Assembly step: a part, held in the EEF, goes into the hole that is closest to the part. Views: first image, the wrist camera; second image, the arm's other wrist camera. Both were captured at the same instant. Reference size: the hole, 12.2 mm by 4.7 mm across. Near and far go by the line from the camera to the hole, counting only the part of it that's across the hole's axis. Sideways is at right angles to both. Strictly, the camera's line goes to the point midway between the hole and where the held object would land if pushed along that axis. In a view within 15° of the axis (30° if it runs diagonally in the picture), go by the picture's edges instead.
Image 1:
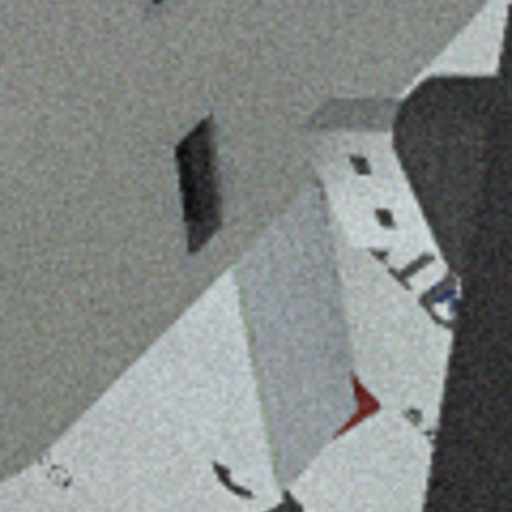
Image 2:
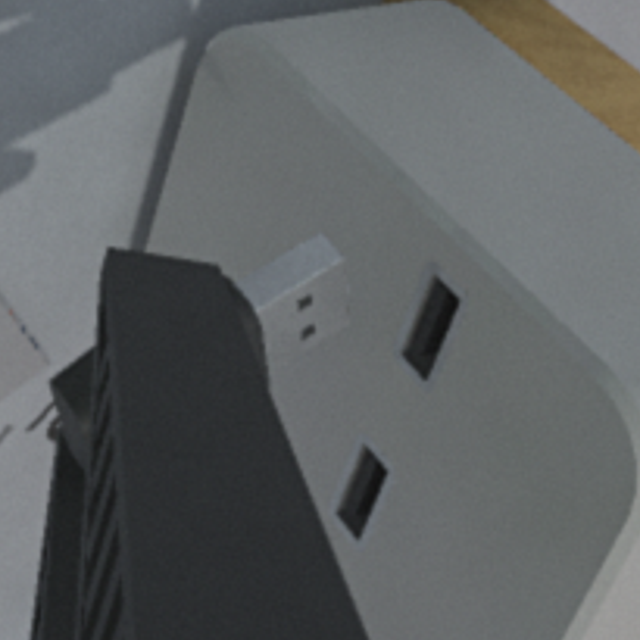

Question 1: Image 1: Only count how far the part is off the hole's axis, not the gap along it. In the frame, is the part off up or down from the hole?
up
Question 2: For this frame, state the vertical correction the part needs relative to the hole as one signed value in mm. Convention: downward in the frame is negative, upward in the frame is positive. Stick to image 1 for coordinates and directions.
-5.4 mm
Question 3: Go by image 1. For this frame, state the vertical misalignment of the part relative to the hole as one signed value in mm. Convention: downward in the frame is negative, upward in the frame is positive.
+5.4 mm
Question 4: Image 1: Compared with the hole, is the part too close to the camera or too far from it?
Too far
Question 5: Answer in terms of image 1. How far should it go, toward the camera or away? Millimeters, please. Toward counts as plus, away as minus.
+6.8 mm
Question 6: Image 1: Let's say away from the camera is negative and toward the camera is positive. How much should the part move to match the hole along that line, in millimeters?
+6.8 mm
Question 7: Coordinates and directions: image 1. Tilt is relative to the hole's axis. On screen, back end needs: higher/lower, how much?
Lower, 14.3°
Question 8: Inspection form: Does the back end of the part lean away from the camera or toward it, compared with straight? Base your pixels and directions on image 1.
The back end leans 18.9° toward the camera.
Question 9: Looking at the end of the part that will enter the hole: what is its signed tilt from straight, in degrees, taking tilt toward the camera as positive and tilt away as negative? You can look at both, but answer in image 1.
-18.9°
